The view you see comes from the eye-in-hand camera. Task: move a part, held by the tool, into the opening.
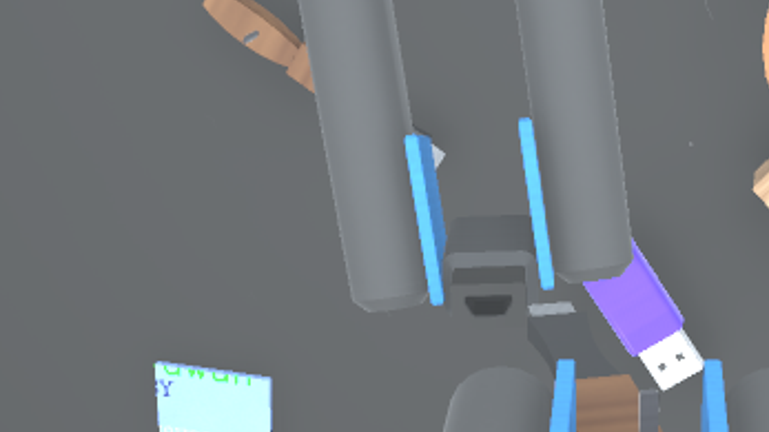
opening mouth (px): (488, 306)
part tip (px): (549, 310)
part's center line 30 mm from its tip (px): (601, 411)
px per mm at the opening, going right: 8.1
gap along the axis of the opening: 2.4 mm
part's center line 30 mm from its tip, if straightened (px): (551, 415)
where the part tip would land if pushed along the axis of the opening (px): (549, 303)

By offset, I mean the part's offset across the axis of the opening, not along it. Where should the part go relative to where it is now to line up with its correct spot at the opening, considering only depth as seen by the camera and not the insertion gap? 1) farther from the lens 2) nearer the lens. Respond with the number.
1

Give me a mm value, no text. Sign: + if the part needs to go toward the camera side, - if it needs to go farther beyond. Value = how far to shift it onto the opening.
-0.7

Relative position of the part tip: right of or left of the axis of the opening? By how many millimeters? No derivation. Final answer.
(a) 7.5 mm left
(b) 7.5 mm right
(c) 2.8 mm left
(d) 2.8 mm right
b

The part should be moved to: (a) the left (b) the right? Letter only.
a

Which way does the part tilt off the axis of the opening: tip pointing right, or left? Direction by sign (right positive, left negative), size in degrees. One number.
-9.9

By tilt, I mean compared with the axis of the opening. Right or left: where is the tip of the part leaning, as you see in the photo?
left

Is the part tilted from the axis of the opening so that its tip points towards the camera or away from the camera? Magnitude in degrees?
away, 0.9°
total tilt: 9.9°
